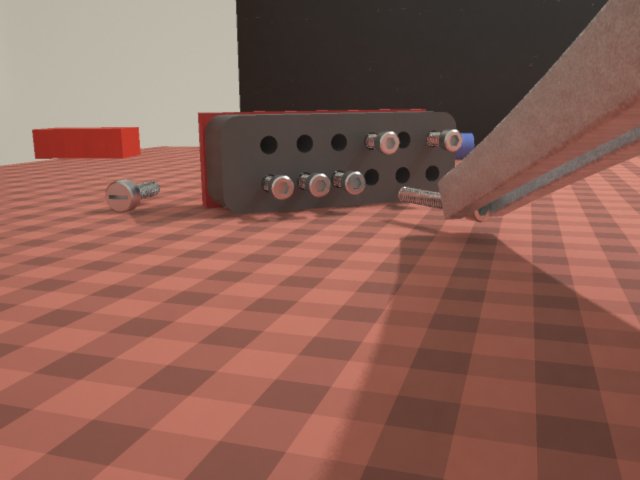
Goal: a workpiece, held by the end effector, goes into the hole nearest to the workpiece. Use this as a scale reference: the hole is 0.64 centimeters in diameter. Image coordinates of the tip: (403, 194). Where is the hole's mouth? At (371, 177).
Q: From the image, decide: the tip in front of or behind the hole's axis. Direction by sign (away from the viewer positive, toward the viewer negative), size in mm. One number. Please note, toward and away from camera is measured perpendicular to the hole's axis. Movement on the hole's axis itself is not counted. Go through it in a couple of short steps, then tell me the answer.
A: Tip at (403, 194), hole at (371, 177)
Gap along the axis ≈ 27.8 mm
Pushed straight in, it lands at (365, 184)
Its miss has a component of 4.5 px toward the viewer
Scale that way ≈ 2.39 px/mm
Offset = 4.5 / 2.39 = 1.9 mm
=> -1.9

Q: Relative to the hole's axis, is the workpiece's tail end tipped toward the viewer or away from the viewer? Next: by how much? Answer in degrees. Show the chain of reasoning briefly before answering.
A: Tip at (403, 194)
30 mm back along its center line: (469, 206)
If it were straight, that would be at (457, 207)
The difference has a component of 12.9 px away from the viewer
At about 2.83 px/mm, that's 12.9 / 2.83 = 4.6 mm
Its tail end leans asin(4.6 / 30) = 9° that way, so its tip points toward the viewer
=> 9° away

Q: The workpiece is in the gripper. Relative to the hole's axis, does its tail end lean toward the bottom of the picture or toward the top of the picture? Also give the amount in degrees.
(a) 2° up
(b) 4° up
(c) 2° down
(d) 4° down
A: a

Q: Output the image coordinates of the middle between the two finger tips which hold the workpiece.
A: (469, 200)

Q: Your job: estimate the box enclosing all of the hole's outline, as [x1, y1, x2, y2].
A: [364, 168, 379, 185]

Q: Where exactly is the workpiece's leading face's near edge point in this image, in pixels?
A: (398, 193)

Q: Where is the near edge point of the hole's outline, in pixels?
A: (364, 175)

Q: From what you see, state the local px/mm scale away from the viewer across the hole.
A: 2.4

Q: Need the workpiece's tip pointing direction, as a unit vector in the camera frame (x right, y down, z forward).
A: [-0.53, -0.18, 0.83]

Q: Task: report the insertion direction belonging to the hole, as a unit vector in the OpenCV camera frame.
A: [-0.39, -0.19, 0.90]

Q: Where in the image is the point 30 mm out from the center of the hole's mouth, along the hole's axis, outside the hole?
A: (414, 186)

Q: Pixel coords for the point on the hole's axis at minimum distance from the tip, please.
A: (410, 185)
